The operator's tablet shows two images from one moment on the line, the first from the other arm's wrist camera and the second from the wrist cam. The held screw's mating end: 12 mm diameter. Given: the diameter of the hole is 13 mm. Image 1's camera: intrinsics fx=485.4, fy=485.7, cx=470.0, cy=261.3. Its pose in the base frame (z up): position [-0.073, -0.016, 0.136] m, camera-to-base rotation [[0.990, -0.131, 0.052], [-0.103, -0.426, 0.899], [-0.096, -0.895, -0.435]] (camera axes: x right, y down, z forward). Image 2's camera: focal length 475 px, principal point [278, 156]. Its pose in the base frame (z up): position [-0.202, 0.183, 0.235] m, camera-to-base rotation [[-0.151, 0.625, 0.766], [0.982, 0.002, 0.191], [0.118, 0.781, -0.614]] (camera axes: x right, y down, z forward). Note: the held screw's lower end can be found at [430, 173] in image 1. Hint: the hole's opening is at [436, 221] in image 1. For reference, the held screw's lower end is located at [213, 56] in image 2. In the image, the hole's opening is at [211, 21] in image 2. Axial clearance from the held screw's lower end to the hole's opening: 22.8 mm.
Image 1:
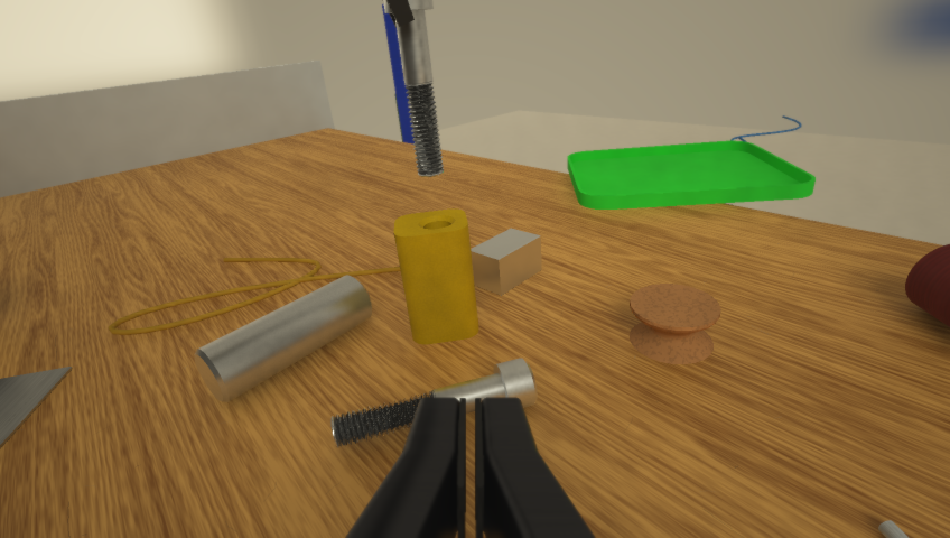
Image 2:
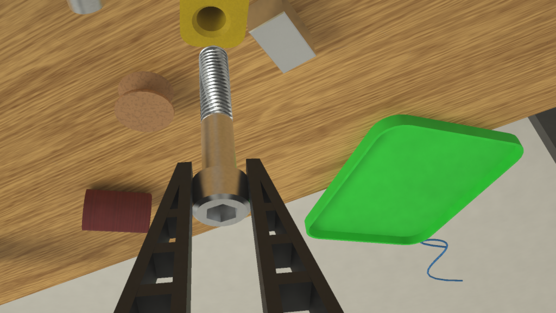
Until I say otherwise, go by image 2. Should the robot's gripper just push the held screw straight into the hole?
Yes. It's lined up and straight, so guide it straight in.
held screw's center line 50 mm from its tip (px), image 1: [414, 50]
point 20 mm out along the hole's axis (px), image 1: [431, 179]
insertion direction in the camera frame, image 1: [0.10, 0.90, 0.43]
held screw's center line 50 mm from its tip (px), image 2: [218, 150]
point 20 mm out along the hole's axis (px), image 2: [213, 51]
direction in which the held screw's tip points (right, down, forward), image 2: [-0.12, -0.78, 0.61]
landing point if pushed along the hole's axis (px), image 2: [211, 22]
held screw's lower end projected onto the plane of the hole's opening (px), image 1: [437, 221]
